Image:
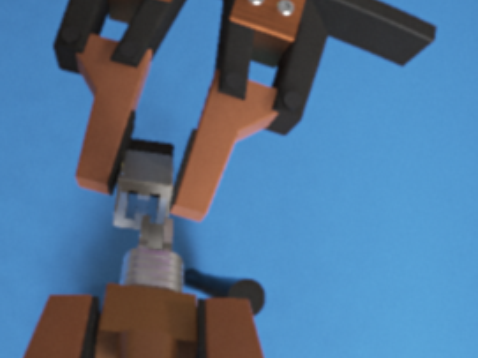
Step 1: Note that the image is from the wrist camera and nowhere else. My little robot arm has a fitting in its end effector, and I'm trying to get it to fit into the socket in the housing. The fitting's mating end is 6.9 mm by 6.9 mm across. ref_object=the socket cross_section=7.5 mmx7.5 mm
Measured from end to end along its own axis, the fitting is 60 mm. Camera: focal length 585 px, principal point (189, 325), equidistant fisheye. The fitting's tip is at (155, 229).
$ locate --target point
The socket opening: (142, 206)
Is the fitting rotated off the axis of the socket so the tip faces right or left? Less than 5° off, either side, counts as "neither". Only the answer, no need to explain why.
neither

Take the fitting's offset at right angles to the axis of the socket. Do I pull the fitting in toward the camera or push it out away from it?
Pull it in toward the camera, 3.8 mm.

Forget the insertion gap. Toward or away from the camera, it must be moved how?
Toward the camera

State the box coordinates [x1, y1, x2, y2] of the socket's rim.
[124, 190, 160, 222]

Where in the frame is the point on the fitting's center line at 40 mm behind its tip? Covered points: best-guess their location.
(146, 341)

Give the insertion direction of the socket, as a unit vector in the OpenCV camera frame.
[-0.01, -0.62, 0.78]

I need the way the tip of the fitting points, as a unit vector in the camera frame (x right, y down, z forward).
[-0.01, -0.62, 0.78]

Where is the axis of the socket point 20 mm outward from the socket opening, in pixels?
(136, 251)

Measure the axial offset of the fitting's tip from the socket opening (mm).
3.2 mm

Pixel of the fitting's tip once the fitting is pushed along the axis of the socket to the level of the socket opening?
(156, 222)

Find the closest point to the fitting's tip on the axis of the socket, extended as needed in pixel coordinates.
(141, 213)
